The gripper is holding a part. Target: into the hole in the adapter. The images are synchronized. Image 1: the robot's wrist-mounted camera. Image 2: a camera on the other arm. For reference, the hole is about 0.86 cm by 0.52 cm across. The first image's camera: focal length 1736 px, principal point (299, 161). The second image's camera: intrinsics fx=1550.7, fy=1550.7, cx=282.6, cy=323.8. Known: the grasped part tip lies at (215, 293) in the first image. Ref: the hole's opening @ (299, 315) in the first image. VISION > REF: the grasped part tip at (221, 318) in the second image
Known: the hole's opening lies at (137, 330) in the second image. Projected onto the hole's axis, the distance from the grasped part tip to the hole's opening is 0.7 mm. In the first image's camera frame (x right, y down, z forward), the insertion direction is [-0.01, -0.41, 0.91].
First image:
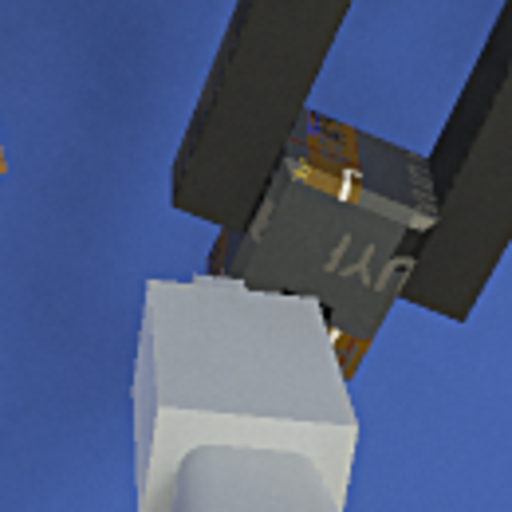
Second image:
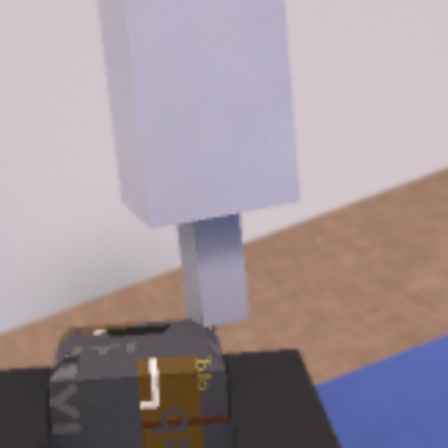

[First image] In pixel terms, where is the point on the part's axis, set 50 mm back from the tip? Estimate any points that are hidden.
(249, 486)

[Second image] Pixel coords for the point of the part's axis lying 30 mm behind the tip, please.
(198, 87)

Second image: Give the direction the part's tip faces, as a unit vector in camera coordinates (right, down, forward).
[0.08, 0.93, 0.35]

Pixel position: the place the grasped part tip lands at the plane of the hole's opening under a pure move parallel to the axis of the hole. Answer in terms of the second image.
(221, 323)

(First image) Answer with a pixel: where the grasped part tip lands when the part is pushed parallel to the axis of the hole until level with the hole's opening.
(215, 290)

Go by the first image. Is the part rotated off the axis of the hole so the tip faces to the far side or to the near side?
far side

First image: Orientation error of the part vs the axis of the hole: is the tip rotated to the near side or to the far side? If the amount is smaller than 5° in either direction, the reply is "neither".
far side

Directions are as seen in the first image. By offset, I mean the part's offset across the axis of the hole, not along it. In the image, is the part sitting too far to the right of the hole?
No

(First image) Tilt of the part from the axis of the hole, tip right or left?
left

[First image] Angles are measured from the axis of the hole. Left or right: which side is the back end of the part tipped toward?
Right

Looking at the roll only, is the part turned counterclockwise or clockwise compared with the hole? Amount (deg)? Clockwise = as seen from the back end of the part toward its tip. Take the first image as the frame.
counterclockwise, 15°

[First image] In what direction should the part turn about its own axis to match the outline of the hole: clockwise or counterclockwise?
clockwise

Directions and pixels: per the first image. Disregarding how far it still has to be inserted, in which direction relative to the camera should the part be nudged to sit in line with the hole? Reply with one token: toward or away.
away
